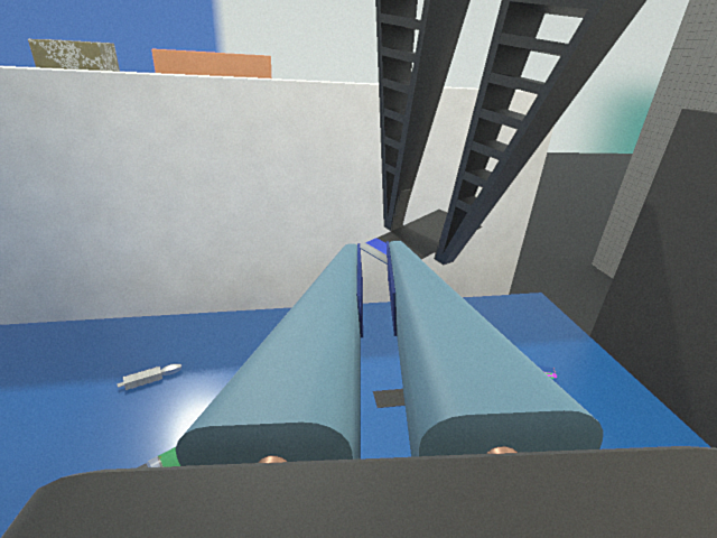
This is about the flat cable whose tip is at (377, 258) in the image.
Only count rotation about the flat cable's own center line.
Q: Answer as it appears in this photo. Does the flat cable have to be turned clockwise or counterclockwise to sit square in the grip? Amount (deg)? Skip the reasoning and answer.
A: clockwise, 6°
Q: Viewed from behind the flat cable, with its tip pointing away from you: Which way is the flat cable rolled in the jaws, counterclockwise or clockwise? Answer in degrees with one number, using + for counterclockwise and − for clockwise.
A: -6
